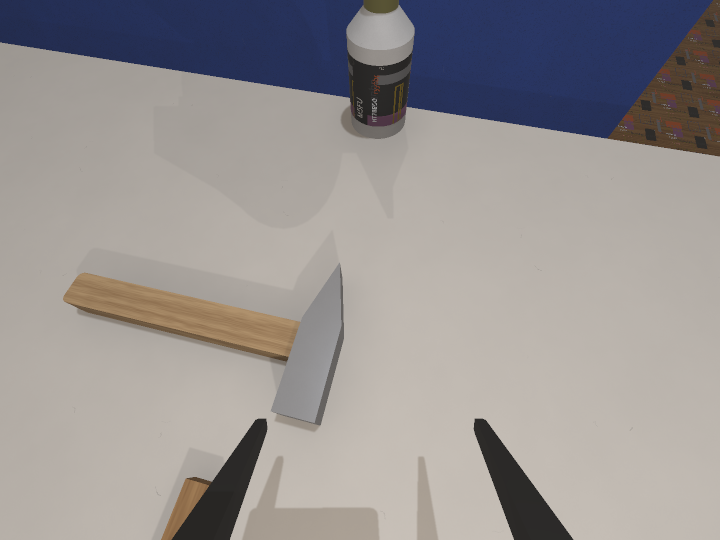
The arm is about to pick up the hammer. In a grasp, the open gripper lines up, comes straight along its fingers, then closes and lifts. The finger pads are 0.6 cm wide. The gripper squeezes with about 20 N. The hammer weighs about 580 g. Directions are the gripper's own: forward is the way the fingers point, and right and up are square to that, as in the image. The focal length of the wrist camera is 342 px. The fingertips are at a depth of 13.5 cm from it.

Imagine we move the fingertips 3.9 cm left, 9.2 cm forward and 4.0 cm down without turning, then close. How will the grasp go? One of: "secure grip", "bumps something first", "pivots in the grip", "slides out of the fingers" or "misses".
secure grip
